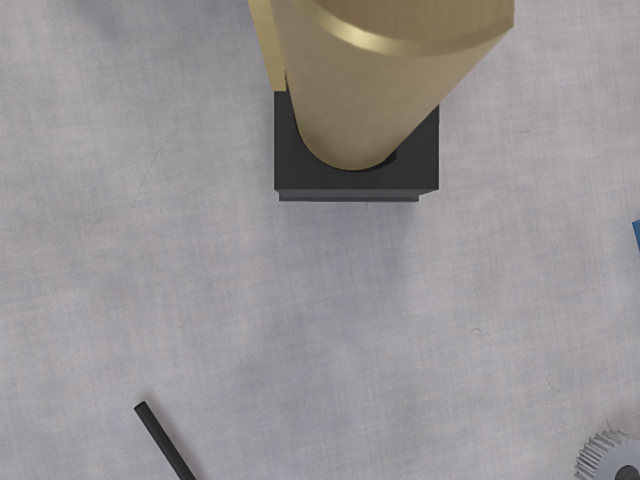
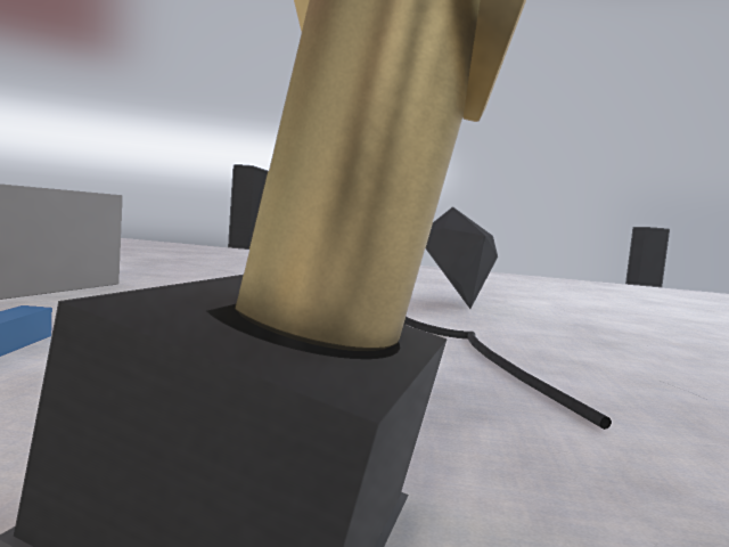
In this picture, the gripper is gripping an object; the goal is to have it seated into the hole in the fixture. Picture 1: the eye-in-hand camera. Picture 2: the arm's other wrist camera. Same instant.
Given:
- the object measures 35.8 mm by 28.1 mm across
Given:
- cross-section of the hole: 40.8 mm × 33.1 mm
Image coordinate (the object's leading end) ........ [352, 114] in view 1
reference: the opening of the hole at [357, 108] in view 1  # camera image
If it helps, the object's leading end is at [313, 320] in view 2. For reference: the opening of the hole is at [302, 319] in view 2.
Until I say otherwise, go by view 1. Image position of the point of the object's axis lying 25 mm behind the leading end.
[358, 93]
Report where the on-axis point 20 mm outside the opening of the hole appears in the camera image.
[362, 91]
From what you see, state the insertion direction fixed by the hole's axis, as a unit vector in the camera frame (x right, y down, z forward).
[0.00, -0.03, 1.00]
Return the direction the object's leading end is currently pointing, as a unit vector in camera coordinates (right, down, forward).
[0.00, -0.03, 1.00]
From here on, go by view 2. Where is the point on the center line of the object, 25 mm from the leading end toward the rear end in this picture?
[344, 200]
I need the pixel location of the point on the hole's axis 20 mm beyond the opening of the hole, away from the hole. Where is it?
[327, 223]
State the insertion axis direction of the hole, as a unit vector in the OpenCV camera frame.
[-0.26, 0.95, 0.15]
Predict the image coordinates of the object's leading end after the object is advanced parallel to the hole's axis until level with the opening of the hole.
[312, 320]
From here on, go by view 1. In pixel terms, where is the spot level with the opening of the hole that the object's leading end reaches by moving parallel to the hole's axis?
[352, 114]
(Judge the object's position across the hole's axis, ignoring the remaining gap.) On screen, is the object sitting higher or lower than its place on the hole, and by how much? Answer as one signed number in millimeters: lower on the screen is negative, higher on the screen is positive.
-1.8 mm
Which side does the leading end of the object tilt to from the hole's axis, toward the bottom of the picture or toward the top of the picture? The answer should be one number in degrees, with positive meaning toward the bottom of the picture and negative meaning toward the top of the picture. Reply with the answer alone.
0
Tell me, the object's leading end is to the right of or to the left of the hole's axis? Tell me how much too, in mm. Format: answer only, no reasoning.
1.5 mm left
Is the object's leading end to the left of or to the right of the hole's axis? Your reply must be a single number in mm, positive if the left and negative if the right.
1.5
